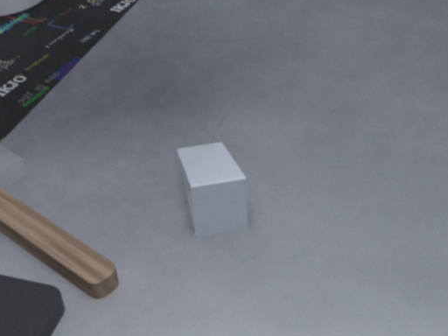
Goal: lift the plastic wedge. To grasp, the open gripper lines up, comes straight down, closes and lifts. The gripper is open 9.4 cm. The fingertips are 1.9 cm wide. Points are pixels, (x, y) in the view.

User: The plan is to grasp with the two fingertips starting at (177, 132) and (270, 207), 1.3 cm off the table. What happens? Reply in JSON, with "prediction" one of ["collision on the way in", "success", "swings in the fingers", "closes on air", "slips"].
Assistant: {"prediction": "slips"}
